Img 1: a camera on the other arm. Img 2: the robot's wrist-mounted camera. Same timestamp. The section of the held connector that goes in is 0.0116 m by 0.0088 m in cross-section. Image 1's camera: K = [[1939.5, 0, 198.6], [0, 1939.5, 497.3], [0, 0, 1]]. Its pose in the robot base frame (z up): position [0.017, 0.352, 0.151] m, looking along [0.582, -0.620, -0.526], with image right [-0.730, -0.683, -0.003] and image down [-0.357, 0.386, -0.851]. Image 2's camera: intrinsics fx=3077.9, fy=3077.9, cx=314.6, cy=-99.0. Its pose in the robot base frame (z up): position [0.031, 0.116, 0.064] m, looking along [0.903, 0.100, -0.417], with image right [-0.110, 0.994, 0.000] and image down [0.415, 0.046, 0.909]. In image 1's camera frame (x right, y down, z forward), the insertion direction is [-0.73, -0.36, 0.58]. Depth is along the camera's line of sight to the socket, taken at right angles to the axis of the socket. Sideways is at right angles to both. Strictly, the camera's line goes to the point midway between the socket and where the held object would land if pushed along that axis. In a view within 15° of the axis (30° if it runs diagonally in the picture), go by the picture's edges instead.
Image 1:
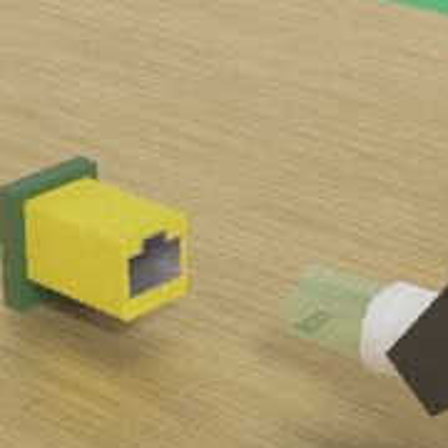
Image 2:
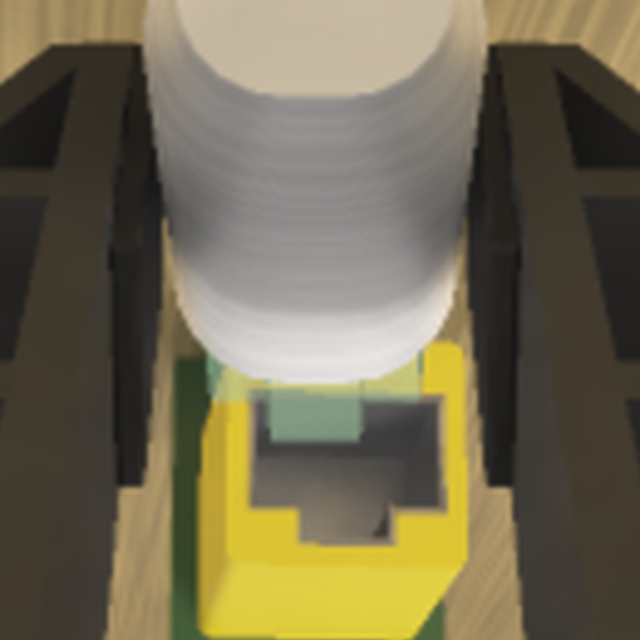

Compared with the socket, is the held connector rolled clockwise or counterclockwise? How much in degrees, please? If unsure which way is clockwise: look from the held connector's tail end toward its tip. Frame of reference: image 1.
0°
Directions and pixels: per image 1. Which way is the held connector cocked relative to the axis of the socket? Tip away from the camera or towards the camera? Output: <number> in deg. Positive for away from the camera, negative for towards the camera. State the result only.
-5
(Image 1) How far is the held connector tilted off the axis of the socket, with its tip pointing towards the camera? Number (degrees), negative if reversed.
5
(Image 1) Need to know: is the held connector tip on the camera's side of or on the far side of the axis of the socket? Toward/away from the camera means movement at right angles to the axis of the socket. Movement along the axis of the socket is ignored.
Far side
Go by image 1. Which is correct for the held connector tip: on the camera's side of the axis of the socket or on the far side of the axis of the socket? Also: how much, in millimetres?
Far side, 3.7 mm
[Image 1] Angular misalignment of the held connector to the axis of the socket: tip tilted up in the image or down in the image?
Down
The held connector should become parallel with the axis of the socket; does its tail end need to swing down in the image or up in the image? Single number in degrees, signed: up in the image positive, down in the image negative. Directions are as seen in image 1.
-3
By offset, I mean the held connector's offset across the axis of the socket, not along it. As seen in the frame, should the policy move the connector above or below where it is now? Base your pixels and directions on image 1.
Below
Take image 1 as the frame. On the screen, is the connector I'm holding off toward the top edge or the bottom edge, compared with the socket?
top
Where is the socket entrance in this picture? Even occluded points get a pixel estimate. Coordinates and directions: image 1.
[154, 267]
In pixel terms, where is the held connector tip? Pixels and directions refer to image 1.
[303, 299]
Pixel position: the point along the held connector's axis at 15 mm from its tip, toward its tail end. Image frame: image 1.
[382, 324]
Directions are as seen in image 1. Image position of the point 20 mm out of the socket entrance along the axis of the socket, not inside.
[243, 302]
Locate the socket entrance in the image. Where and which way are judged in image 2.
[347, 451]
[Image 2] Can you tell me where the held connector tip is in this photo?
[315, 344]
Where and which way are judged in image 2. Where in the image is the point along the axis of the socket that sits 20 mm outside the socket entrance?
[387, 365]
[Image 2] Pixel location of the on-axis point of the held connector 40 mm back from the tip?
[315, 86]
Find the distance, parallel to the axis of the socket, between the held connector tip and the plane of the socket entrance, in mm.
28.2 mm
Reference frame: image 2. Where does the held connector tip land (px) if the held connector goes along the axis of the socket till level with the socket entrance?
[266, 469]
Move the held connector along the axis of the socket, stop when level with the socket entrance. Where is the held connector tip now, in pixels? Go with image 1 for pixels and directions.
[176, 250]
